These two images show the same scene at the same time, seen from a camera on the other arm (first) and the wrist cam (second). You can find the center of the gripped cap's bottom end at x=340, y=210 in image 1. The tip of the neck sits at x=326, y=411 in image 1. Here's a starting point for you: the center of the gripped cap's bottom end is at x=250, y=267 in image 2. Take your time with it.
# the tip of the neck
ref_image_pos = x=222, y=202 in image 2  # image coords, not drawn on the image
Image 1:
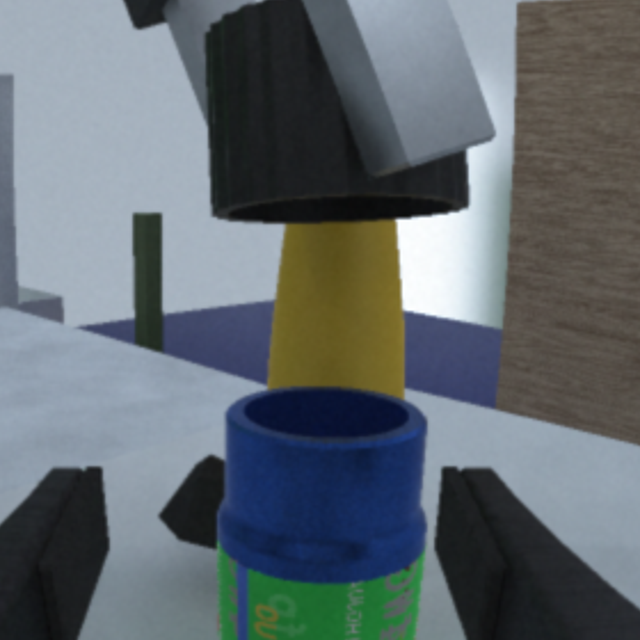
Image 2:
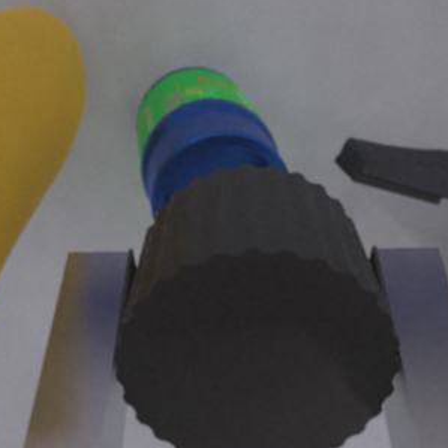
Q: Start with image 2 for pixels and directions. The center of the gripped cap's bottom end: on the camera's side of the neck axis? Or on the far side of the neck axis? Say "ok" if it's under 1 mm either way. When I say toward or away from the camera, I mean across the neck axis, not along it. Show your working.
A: Image 2: leading end at x=250, y=267, neck at x=222, y=202
Image 1: leading end at x=340, y=210, neck at x=326, y=411
Let g be the gap along the axis, d the offset away from image 2's camera, and s the offset to the right in image 2
s ≈ 0.5 mm
In image 2 it looks 13.9 mm out along the axis: 0.44 g + 0.9 d = 13.9
In image 1 it looks 33.3 mm out along the axis: 0.96 g - 0.2 d - 0.21 s = 33.3
Solving: g = 34.5 mm, d = -1.4 mm
=> Camera's side

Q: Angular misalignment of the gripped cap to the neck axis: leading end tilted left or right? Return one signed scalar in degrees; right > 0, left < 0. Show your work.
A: Leading end at x=250, y=267
30 mm back along its center line: x=256, y=369
If it were straight, that would be at x=289, y=367
The difference has a component of 31.1 px left
At about 6.59 px/mm, that's 31.1 / 6.59 = 4.7 mm
Its rear end leans asin(4.7 / 30) = 9° that way, so its leading end points right
=> 9

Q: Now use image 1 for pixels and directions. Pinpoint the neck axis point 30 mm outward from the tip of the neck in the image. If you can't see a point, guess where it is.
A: x=331, y=238

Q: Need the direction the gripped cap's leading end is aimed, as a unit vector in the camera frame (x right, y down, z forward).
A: [0.04, 0.98, 0.18]

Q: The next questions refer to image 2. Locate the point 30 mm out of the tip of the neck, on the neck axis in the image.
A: x=245, y=262

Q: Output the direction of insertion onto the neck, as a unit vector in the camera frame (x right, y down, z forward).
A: [-0.15, -0.52, 0.84]

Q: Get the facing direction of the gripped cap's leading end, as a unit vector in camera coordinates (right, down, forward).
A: [0.01, -0.52, 0.85]

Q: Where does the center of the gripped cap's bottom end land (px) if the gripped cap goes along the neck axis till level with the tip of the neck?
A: x=223, y=196

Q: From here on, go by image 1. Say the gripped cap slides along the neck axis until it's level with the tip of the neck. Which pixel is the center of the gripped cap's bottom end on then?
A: x=334, y=410
